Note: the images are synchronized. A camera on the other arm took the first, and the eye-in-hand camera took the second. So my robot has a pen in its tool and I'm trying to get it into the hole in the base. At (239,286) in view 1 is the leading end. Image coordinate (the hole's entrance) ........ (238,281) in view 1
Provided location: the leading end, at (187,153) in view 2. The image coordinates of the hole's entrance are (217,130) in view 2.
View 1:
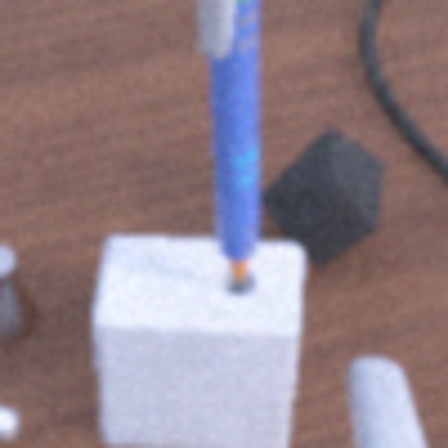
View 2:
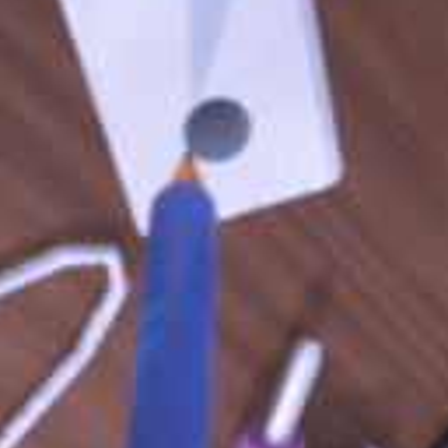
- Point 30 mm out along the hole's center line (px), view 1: (244,185)
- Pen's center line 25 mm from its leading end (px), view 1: (237,216)
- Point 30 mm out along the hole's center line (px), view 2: (247,258)
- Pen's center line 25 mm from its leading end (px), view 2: (180,259)
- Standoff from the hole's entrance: 3.1 mm
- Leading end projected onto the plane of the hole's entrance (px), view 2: (185,142)
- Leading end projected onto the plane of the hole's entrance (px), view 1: (238,295)
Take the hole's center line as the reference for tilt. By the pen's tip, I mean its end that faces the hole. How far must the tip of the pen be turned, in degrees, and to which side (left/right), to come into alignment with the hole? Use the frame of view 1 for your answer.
3 degrees, left
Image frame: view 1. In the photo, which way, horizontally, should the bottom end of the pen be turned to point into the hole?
Left
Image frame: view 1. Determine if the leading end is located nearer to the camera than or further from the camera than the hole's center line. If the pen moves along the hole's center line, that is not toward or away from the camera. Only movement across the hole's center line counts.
Nearer
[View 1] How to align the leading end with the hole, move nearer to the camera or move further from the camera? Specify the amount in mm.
4.7 mm further
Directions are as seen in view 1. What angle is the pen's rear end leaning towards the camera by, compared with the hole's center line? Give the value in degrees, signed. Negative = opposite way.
8
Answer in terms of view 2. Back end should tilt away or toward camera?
away
